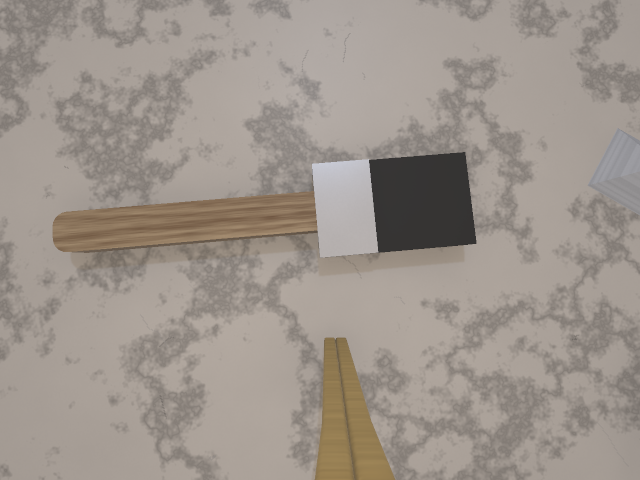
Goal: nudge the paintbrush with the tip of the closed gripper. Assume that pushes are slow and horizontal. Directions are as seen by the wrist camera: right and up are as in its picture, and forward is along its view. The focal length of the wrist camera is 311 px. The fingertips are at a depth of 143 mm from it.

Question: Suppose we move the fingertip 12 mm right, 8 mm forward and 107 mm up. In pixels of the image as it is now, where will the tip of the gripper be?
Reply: [358, 122]

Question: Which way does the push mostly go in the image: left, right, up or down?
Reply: up

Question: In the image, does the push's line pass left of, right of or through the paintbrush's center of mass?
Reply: Right of it

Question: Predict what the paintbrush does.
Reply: It slides, and turns counterclockwise by about 35° (seen from above).
